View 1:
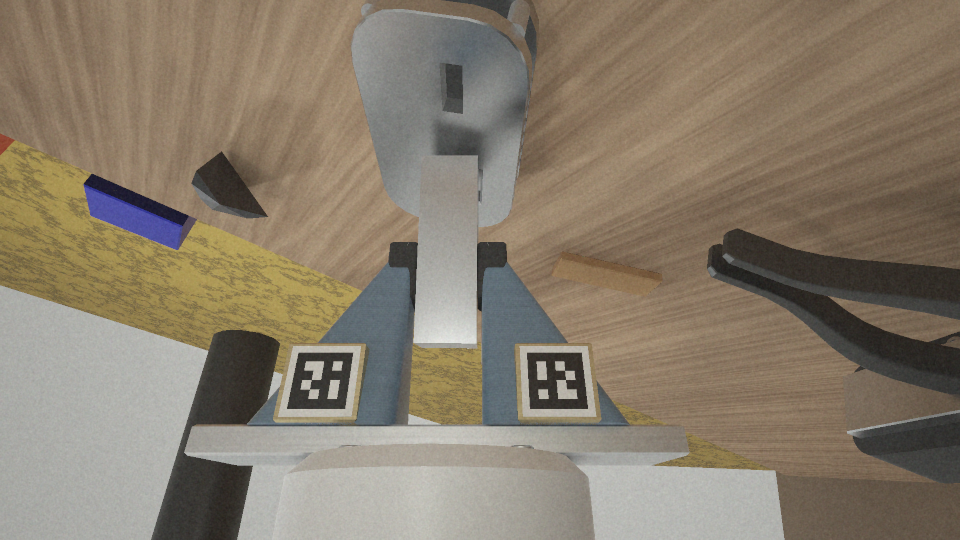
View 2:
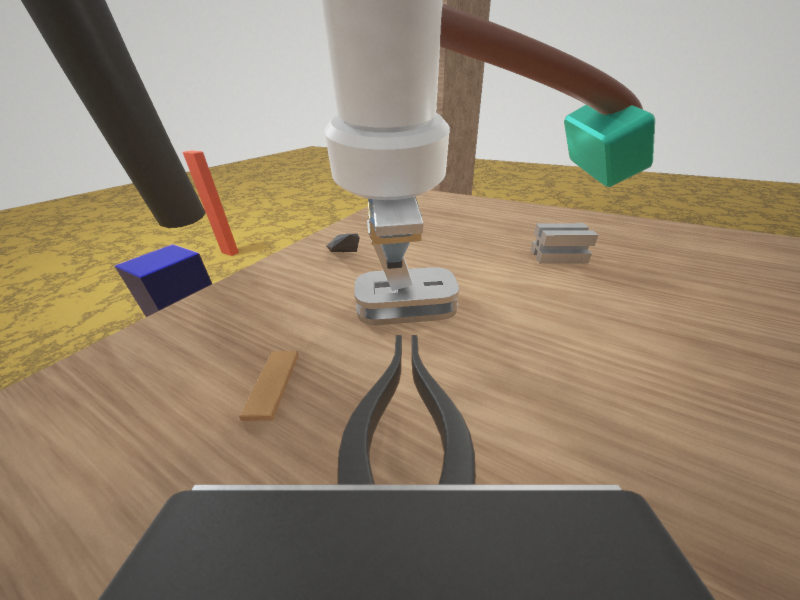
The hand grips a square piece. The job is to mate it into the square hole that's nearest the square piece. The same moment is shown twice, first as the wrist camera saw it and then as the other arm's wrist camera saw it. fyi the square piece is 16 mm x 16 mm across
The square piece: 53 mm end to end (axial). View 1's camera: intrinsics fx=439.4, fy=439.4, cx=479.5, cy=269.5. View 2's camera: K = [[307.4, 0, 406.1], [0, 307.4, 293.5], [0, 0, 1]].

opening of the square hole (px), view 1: (455, 183)
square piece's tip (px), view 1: (451, 168)
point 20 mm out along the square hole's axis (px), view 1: (441, 233)
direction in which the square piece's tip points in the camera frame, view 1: [0.01, -0.97, 0.25]
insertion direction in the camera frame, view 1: [0.18, -0.86, 0.48]
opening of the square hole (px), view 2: (385, 286)
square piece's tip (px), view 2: (401, 281)
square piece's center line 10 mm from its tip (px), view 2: (397, 271)
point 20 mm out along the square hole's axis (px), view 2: (383, 263)
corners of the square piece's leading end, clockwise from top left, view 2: (389, 277), (409, 271), (412, 285), (392, 291)
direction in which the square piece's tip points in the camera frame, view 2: [0.25, 0.68, 0.69]
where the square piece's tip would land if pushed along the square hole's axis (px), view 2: (401, 285)
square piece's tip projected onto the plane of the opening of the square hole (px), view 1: (454, 158)
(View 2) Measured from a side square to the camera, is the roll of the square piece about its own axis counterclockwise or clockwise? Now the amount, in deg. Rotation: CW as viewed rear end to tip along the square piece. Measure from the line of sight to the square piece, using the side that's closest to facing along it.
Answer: clockwise, 6°
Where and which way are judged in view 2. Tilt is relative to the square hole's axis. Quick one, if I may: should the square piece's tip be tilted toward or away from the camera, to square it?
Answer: Toward
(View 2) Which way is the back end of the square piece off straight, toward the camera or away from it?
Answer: Toward the camera, by 11°.
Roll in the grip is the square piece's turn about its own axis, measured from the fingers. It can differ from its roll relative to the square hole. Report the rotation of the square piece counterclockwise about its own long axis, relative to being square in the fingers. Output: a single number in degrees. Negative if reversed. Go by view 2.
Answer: 1
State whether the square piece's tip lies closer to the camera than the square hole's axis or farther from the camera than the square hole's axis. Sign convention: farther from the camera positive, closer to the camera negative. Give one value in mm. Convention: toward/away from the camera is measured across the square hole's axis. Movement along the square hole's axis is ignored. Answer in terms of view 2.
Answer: 0.4
